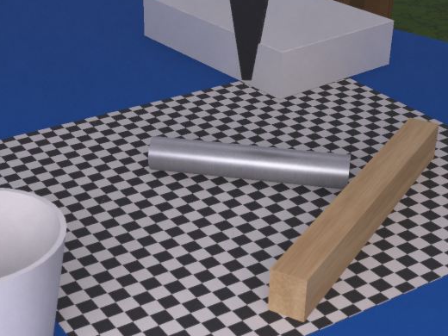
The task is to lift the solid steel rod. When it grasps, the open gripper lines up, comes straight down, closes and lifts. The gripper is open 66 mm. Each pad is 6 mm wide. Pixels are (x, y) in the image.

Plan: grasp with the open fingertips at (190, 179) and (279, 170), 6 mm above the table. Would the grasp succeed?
No.
